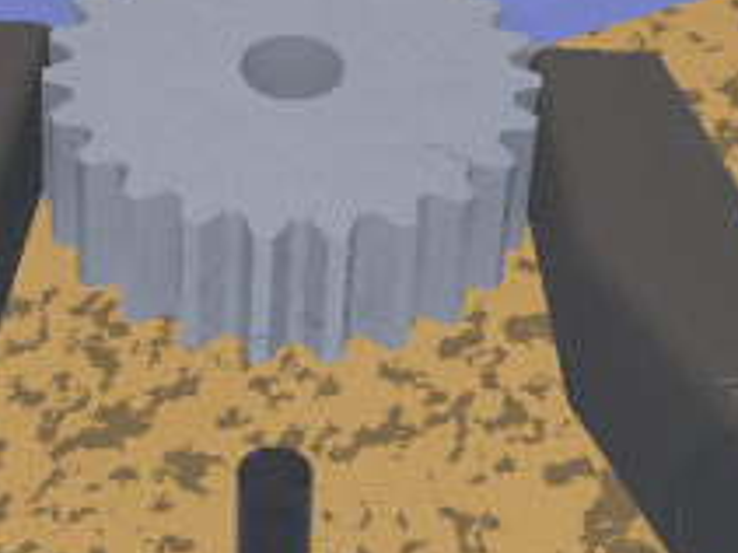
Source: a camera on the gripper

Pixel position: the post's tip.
(274, 474)

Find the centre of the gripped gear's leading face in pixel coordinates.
(286, 185)

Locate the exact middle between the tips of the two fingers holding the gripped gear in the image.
(289, 110)

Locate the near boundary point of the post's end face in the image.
(274, 504)

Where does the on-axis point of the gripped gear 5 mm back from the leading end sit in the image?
(289, 125)

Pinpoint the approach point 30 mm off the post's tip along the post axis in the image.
(280, 129)

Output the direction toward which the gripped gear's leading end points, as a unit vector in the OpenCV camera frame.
[-0.03, 0.87, 0.50]

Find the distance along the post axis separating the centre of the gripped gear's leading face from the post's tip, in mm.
25 mm

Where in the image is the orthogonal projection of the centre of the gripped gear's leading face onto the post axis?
(279, 185)

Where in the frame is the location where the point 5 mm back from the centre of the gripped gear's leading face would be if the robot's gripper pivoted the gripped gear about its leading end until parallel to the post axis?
(287, 123)

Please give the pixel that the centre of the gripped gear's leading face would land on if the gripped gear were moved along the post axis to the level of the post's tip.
(281, 474)

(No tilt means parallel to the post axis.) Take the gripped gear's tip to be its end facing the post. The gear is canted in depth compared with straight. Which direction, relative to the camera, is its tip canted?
Away from the camera

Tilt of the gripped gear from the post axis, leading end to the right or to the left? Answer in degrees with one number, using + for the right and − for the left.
-1

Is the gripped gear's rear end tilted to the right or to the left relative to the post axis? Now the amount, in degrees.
right, 1°
